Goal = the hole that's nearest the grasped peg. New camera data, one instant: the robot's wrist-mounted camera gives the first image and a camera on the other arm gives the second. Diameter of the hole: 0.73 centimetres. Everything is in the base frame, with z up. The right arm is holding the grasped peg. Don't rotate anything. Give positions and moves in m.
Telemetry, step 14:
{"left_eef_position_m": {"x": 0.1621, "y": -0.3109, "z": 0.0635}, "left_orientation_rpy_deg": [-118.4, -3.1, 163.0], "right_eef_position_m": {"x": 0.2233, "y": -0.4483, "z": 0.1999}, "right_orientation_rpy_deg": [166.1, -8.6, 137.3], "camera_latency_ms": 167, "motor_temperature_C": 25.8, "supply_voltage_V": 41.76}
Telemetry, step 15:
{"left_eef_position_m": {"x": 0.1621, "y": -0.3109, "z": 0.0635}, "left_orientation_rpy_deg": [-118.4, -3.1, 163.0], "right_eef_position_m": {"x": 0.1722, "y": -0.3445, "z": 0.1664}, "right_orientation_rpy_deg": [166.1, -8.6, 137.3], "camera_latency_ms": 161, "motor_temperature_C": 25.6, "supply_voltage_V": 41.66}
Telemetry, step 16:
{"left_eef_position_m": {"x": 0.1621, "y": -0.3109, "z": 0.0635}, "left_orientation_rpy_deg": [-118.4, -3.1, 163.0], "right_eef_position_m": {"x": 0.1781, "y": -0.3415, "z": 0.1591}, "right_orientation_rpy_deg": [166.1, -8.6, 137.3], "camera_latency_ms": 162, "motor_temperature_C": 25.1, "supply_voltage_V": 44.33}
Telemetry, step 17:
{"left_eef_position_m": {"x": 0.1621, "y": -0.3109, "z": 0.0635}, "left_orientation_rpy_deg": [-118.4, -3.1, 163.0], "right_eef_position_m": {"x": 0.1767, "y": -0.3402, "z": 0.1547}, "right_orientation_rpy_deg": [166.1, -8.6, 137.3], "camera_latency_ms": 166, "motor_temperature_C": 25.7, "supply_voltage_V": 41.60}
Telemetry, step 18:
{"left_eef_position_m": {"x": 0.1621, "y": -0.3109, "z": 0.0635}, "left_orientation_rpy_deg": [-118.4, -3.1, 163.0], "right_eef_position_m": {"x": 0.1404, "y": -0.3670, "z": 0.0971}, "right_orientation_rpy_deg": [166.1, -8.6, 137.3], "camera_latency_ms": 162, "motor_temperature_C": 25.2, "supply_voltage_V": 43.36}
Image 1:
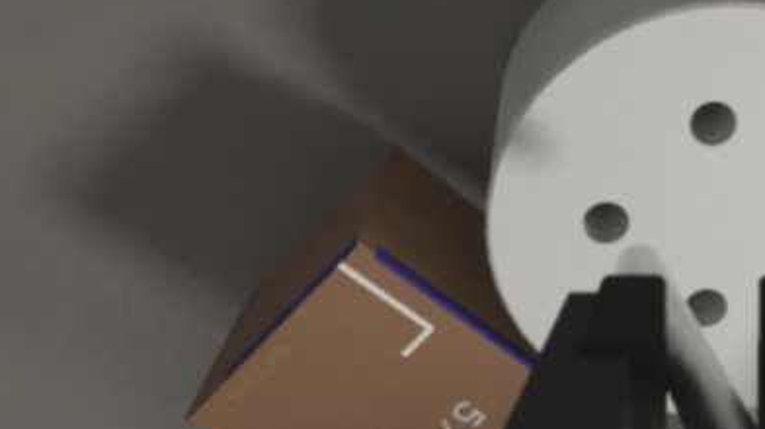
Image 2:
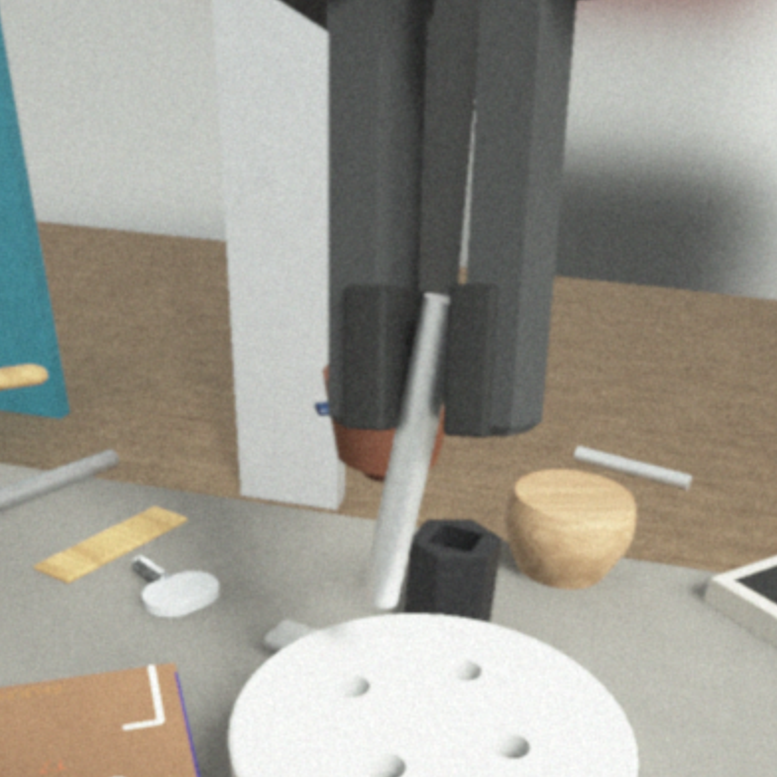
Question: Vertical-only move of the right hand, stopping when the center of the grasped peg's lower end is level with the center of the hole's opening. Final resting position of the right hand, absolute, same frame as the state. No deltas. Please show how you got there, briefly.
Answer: Now at {"x": 0.1404, "y": -0.3670, "z": 0.0971}
Move by {"x": 0.0000, "y": 0.0000, "z": -0.0191}
x: 0.1404 + 0.0000 = 0.1404
y: -0.3670 + 0.0000 = -0.3670
z: 0.0971 - 0.0191 = 0.0780
Final answer: {"x": 0.1404, "y": -0.3670, "z": 0.0780}
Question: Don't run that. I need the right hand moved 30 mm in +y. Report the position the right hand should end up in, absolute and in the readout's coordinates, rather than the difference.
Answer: {"x": 0.1404, "y": -0.3370, "z": 0.0971}
